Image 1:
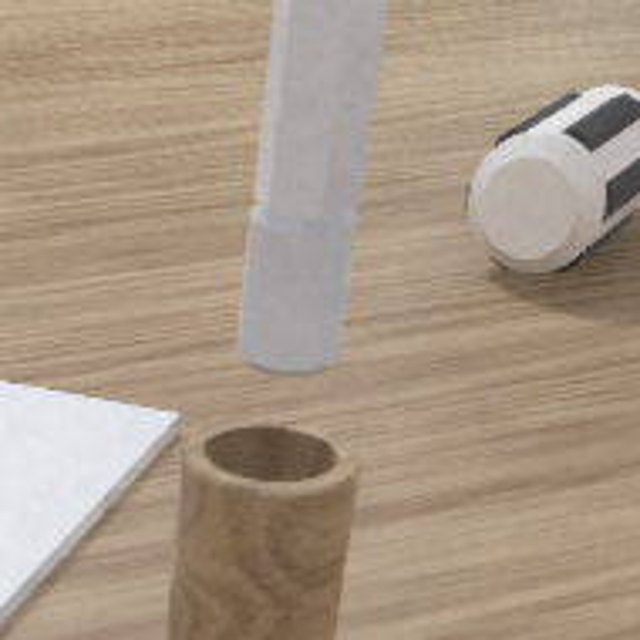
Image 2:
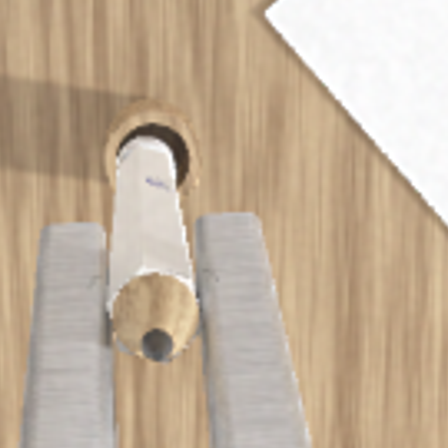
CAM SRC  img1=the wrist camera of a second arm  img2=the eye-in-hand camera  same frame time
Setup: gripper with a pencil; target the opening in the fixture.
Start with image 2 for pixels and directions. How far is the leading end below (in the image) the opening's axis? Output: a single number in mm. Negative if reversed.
0
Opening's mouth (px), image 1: [270, 453]
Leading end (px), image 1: [286, 362]
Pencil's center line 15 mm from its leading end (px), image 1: [307, 187]
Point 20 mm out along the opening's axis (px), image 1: [296, 232]
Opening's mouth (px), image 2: [153, 160]
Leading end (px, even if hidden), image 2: [145, 164]
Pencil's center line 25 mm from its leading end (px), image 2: [146, 183]
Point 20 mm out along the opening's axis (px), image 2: [154, 174]
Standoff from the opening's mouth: 9 mm
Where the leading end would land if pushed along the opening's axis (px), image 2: [145, 158]
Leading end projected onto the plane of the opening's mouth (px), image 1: [274, 459]
